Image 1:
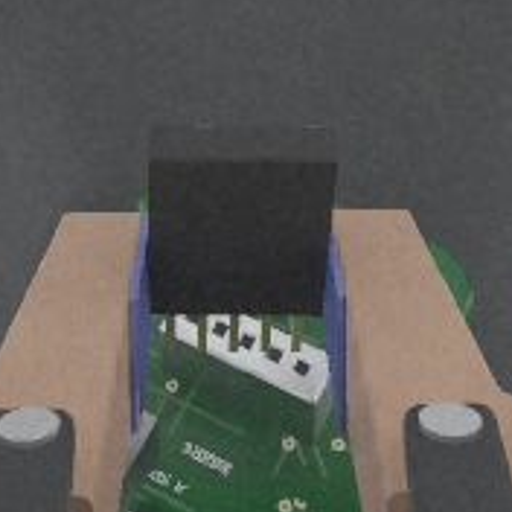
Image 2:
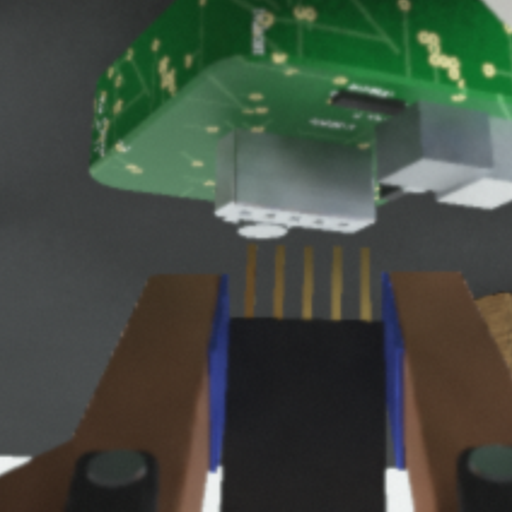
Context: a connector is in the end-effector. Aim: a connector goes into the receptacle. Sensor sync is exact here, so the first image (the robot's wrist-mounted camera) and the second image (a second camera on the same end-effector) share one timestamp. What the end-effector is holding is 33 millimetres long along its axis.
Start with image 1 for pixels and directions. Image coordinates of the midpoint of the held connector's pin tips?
(233, 347)

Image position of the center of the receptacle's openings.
(246, 340)

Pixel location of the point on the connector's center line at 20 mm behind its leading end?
(238, 229)

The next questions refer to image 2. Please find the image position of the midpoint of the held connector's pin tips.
(308, 246)

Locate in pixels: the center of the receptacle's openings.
(296, 219)

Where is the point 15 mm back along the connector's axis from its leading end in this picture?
(305, 378)

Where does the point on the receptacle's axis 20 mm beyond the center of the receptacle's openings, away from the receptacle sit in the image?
(297, 388)

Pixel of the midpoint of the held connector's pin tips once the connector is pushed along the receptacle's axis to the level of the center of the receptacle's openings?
(308, 212)

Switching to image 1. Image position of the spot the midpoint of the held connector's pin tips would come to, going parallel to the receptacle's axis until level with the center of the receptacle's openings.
(233, 368)

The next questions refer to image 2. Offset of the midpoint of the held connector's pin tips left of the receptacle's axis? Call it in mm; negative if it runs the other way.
-1.6

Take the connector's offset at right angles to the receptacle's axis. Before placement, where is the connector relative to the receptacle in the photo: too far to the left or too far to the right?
It's too far to the right.

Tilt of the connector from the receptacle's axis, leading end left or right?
Right

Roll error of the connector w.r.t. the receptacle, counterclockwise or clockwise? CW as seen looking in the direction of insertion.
Counterclockwise

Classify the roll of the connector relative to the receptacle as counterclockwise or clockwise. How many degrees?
28 degrees counterclockwise

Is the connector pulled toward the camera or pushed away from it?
pulled

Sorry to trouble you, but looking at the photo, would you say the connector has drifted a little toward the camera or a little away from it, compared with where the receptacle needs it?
toward

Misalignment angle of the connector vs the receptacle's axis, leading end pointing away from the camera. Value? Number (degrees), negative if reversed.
-3

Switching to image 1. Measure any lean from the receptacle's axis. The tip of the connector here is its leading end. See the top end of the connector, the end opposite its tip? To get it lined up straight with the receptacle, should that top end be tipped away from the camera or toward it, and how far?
Toward the camera, 3 degrees.

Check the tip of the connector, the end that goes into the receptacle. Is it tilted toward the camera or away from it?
Toward the camera
